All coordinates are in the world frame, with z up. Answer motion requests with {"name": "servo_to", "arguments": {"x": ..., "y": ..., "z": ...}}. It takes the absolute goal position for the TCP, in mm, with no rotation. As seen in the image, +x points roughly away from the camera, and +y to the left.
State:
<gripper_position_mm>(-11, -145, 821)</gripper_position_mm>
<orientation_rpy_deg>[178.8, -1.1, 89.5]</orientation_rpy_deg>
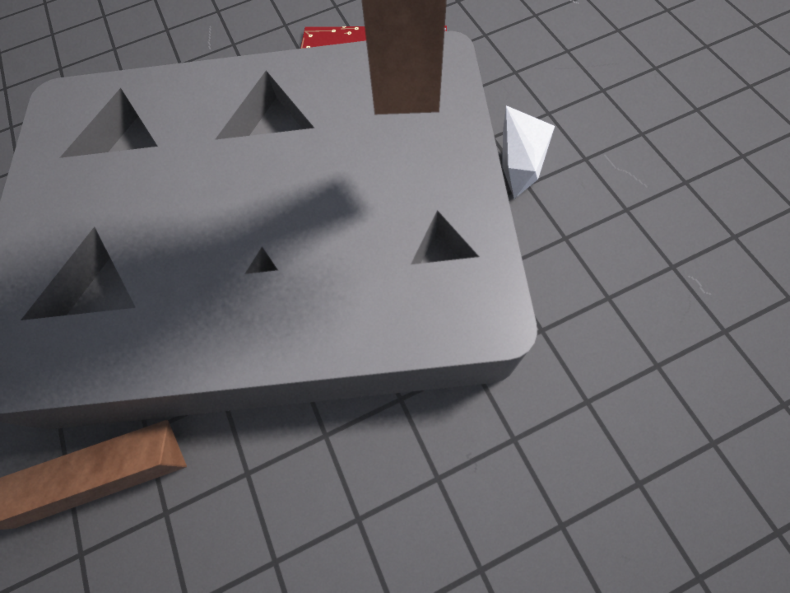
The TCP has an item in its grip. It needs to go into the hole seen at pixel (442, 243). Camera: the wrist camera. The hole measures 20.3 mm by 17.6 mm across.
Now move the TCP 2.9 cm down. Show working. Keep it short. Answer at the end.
Now at (-11, -145, 821)
Move by (0, 0, -29)
x: -11 + 0 = -11
y: -145 + 0 = -145
z: 821 - 29 = 792
Final answer: {"name": "servo_to", "arguments": {"x": -11, "y": -145, "z": 792}}
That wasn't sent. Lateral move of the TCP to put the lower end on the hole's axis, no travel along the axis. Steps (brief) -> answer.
Now at (-11, -145, 821)
Move by (-26, -9, 0)
x: -11 - 26 = -37
y: -145 - 9 = -154
z: 821 + 0 = 821
Final answer: {"name": "servo_to", "arguments": {"x": -37, "y": -154, "z": 821}}
